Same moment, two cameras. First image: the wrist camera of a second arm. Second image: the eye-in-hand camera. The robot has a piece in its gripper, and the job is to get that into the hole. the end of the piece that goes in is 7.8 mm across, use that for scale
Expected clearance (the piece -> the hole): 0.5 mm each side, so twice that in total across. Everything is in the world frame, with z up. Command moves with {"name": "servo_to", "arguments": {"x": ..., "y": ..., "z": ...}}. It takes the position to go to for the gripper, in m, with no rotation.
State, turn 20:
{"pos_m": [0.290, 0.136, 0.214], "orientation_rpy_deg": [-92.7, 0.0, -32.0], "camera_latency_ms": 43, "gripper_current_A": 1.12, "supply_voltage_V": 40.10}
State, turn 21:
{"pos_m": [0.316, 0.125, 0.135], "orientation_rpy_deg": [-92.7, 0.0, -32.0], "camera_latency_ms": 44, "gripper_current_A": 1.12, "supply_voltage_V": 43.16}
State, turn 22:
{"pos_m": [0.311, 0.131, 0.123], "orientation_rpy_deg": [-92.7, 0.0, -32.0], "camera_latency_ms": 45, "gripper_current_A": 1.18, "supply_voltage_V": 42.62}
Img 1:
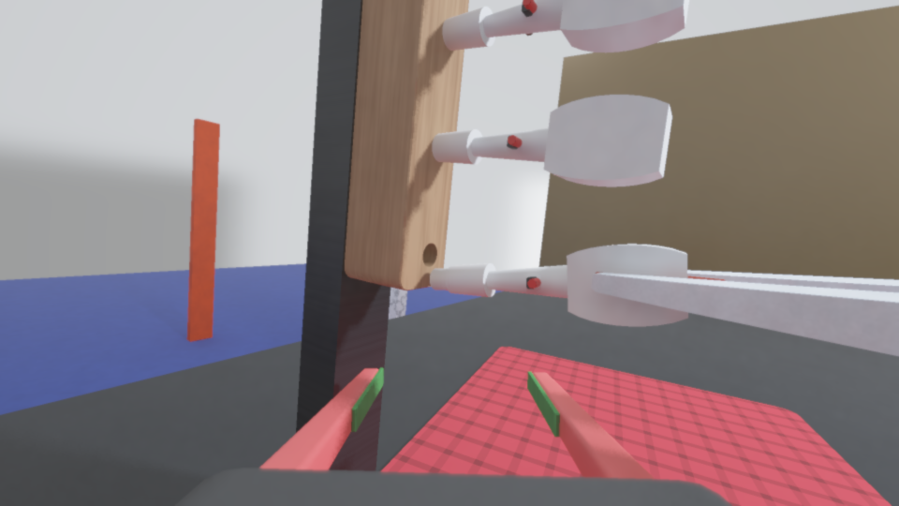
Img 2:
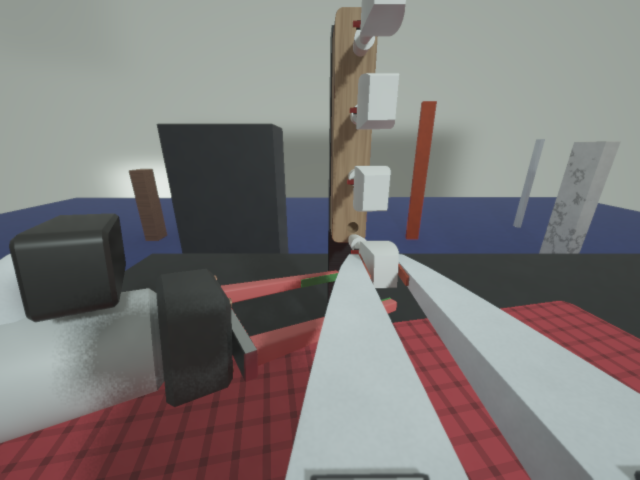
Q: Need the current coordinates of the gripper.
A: [0.311, 0.131, 0.123]
